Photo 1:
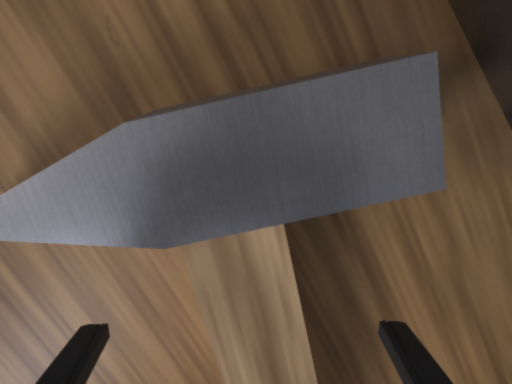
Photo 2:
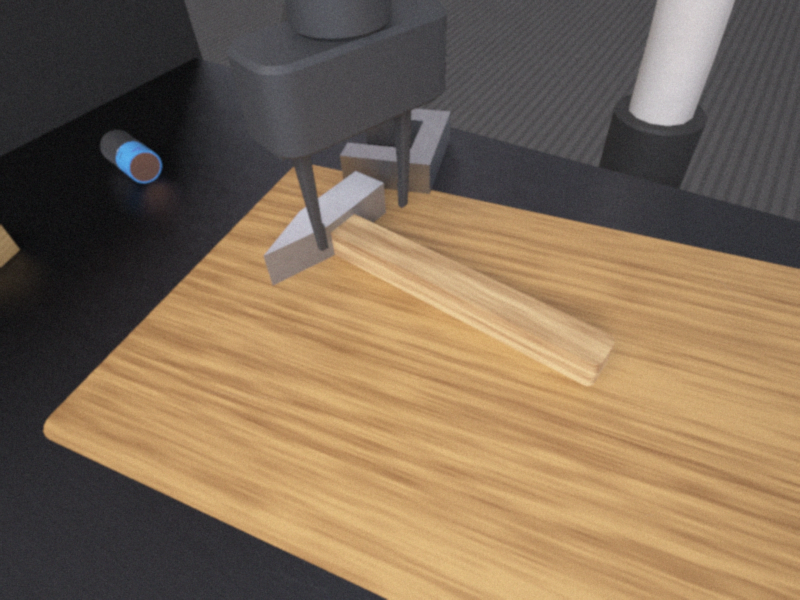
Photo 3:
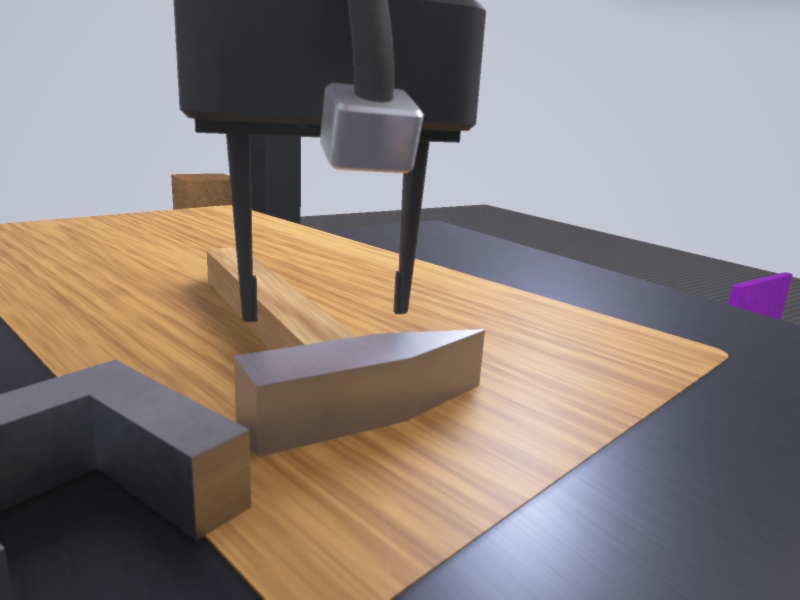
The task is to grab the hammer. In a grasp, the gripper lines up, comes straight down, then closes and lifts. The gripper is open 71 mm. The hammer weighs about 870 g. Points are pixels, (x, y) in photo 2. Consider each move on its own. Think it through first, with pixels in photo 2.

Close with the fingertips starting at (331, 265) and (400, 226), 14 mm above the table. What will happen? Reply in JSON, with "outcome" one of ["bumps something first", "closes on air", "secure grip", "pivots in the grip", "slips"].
Way in: clear.
The fingers overlap it by 10 mm from their tips.
Width at the pads: 29 mm
Once gripped, the pads press on it about 10° from head-on.
Weight: about 870 g
Center of mass: (345, 227), 29 mm horizontally from the middle of where it's gripped
That's more twist than the pads can resist.
Answer: {"outcome": "pivots in the grip"}

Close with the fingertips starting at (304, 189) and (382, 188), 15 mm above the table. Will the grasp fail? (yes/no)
Way in: clear.
The fingers overlap it by 17 mm from their tips.
They meet a corner or a slope.
That's too steep for friction to hold.
Answer: yes
